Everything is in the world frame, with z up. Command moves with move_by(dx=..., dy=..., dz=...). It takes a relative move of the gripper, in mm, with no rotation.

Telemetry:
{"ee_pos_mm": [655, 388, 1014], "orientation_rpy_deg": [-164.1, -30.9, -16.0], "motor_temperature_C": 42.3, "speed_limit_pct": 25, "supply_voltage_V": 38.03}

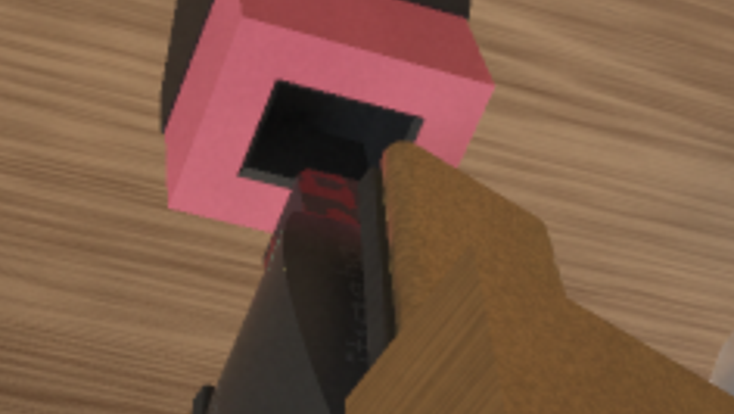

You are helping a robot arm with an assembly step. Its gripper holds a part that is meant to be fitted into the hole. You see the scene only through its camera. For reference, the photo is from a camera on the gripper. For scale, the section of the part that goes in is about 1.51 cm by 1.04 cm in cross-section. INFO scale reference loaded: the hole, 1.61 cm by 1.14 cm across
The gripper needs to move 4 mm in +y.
move_by(dx=0, dy=4, dz=0)

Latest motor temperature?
42.3 C
